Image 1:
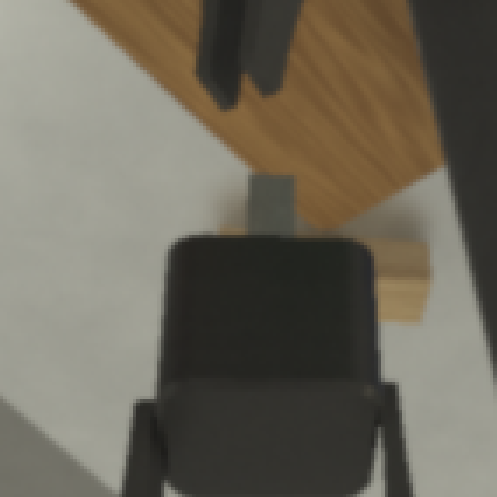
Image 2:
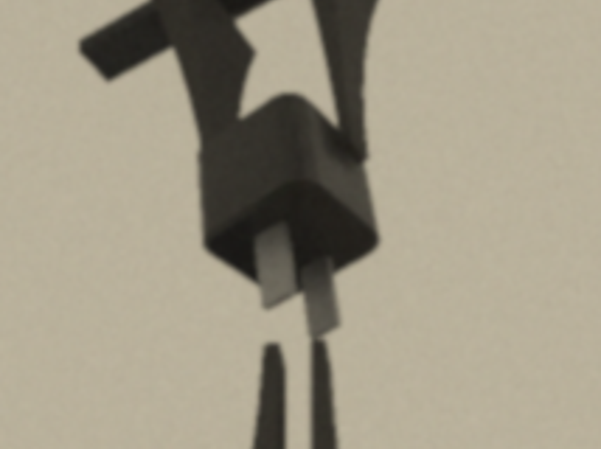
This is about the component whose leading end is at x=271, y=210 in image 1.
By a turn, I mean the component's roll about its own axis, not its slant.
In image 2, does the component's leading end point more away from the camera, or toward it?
Toward
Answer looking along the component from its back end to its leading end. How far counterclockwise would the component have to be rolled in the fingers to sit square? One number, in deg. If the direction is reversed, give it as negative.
8
